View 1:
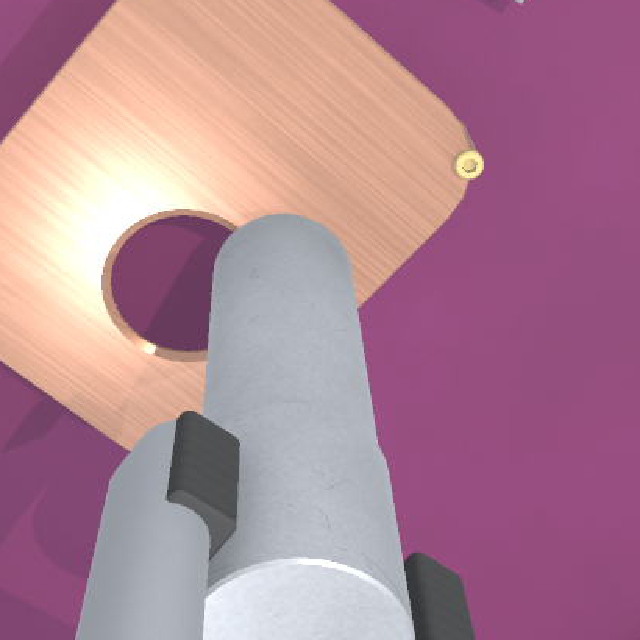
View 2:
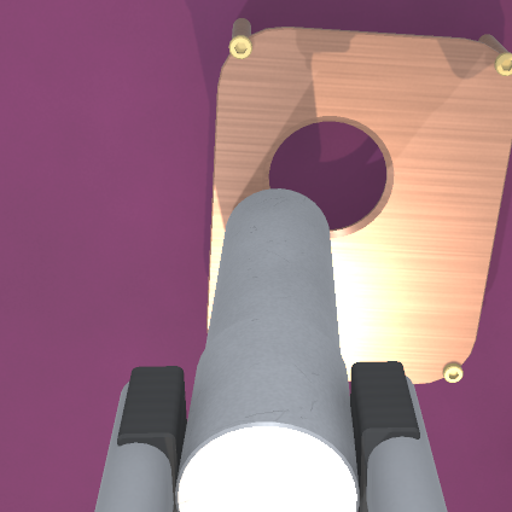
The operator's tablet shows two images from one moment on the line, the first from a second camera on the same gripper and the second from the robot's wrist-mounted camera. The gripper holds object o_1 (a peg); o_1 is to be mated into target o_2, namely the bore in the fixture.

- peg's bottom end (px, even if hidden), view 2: (277, 234)

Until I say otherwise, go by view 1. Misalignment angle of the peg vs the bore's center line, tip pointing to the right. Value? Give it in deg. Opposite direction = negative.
-1

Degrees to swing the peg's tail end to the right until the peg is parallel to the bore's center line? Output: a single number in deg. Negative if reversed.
-1
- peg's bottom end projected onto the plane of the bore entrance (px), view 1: (282, 269)
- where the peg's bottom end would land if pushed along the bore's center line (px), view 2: (277, 232)
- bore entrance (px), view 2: (328, 179)
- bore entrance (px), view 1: (185, 287)
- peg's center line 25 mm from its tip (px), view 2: (275, 274)

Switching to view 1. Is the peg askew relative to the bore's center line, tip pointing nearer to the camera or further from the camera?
nearer

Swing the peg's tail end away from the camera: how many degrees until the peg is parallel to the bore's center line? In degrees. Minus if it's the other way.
-2
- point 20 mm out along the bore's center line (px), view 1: (178, 329)
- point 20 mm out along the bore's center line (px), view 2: (333, 208)

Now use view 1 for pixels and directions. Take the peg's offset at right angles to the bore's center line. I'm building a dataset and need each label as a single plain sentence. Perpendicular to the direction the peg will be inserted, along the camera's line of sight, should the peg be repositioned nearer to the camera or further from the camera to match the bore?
It should be repositioned further from the camera.

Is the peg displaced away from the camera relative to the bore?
No
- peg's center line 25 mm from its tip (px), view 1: (284, 331)
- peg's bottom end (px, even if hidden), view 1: (282, 273)

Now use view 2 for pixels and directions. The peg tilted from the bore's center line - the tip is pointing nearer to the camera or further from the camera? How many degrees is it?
further, 2°

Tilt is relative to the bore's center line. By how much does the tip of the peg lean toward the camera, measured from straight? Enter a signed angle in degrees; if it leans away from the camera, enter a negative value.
-2°

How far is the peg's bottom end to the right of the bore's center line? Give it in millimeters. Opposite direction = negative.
-15.5

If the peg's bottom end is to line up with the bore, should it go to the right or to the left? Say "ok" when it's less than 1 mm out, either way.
right
